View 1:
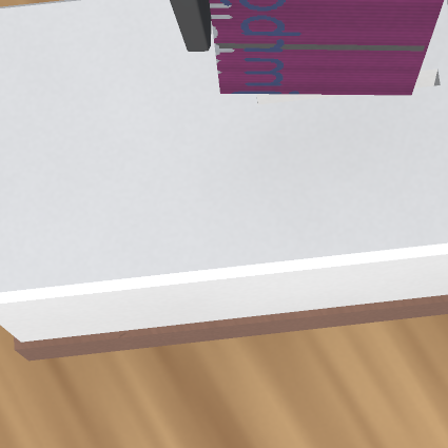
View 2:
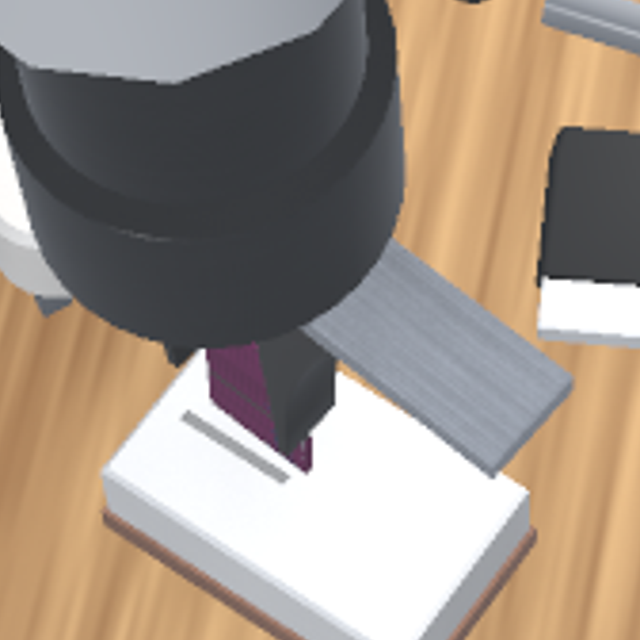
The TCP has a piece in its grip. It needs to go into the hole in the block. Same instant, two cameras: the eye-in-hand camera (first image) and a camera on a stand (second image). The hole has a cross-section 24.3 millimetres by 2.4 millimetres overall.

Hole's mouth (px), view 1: (348, 86)
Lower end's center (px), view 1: (316, 87)
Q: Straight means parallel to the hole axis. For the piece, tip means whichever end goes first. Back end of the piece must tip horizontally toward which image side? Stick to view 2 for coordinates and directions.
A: Left
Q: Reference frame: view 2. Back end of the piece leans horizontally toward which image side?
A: Right
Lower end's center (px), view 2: (261, 435)
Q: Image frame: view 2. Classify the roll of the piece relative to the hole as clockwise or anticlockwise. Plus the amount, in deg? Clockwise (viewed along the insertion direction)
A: Clockwise, 5.7°
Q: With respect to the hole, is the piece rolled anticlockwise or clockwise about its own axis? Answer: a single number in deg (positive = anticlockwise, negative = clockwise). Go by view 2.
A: -5.7
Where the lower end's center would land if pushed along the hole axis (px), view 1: (316, 110)
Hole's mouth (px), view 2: (235, 447)
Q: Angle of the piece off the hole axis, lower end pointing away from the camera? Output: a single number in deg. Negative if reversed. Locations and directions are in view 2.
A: -5.4
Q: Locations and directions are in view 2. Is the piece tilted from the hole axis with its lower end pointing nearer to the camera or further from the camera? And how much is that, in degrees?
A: Nearer, 5.4°
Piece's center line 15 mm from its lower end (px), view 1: (323, 23)
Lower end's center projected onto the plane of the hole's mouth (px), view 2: (263, 448)
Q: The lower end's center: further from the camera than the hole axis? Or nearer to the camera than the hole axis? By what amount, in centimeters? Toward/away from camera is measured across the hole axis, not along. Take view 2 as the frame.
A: Nearer, 0.1 cm
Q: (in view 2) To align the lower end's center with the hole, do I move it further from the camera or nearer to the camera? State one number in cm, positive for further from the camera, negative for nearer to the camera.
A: 0.1
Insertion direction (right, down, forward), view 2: [0.03, 0.52, 0.86]
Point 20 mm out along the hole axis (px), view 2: (227, 399)
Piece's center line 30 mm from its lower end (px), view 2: (254, 347)
